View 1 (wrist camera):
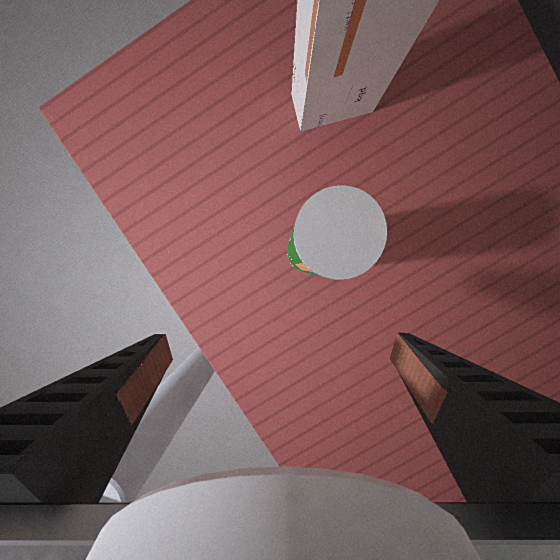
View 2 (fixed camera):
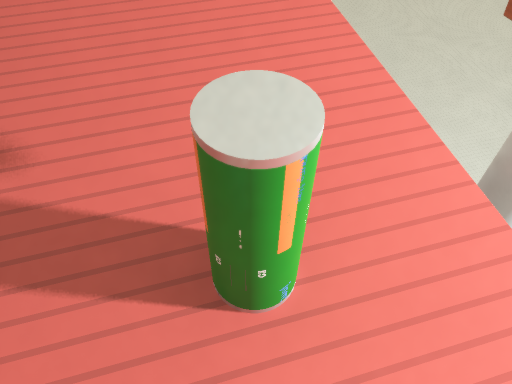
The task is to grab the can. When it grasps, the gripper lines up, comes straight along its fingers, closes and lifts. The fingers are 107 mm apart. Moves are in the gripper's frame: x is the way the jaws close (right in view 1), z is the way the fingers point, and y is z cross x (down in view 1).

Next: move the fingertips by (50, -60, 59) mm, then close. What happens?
It's held firmly, and lifts cleanly.
